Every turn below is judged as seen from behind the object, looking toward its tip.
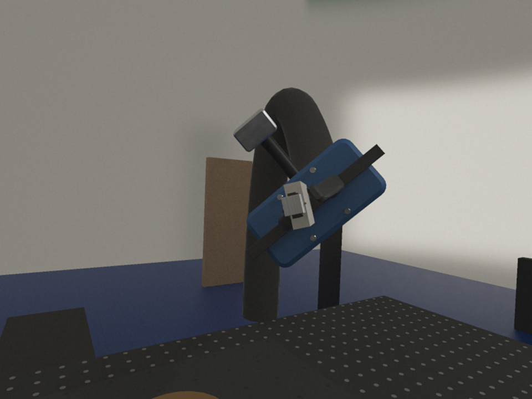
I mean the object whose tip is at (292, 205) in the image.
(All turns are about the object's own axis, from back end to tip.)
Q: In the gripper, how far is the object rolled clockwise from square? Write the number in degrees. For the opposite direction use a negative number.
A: -27
